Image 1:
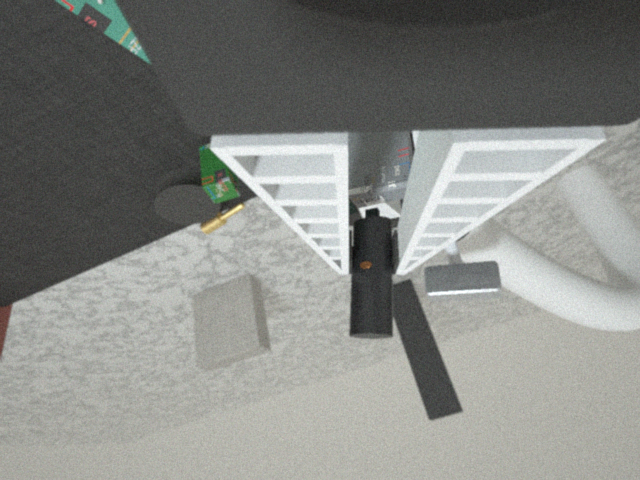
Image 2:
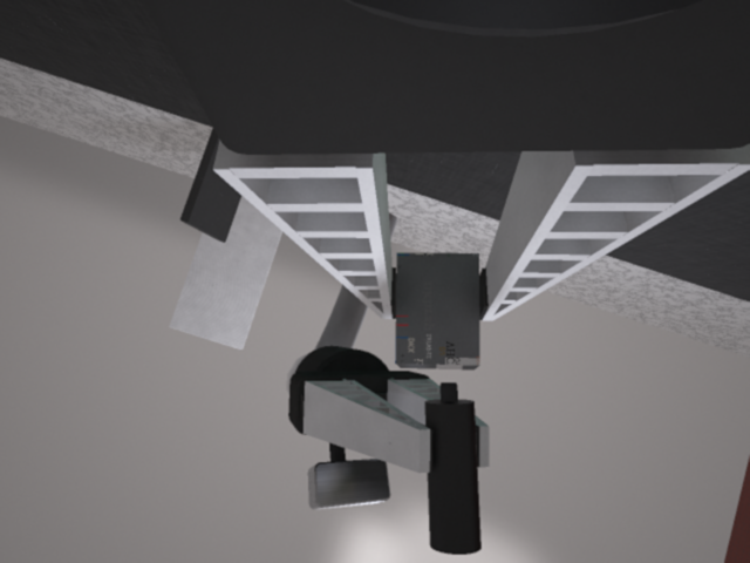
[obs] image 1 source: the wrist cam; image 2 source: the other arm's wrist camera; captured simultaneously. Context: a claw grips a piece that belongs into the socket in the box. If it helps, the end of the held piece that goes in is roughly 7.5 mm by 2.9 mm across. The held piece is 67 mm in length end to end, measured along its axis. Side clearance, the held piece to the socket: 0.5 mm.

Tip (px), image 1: [372, 209]
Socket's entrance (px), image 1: [372, 199]
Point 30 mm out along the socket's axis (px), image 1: [373, 250]
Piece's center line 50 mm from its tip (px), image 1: [371, 300]
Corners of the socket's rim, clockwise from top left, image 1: [363, 199], [378, 195], [380, 199], [366, 202]
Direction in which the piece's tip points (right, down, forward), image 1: [0.07, -0.92, 0.39]
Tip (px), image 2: [448, 382]
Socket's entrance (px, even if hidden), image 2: [448, 368]
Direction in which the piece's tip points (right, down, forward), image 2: [-0.02, -0.99, 0.12]
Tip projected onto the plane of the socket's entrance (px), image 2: [448, 368]
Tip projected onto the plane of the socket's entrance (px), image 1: [372, 199]

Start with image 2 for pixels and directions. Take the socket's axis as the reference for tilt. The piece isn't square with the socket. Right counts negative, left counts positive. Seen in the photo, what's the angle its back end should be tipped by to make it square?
2°

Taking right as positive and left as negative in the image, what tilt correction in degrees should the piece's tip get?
2°

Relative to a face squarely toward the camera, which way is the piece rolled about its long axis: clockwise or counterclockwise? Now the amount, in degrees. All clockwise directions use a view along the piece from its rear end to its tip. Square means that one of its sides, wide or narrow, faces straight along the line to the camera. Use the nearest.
Unclear from this view: somewhere between 30 degrees clockwise and 2 degrees counterclockwise. A closer look or another angle would help.

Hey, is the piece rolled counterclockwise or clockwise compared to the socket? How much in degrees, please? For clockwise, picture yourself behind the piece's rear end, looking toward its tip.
Hard to tell from this view: probably between 3 degrees clockwise and 25 degrees counterclockwise. A closer look or another angle would help.

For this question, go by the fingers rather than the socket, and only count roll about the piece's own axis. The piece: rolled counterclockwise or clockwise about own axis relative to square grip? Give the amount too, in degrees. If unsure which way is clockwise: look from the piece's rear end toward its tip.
Hard to tell from this view: somewhere between 12 degrees counterclockwise and 40 degrees counterclockwise. A closer look or another angle would help.

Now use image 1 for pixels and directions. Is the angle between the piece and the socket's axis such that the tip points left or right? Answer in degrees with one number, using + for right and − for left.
2
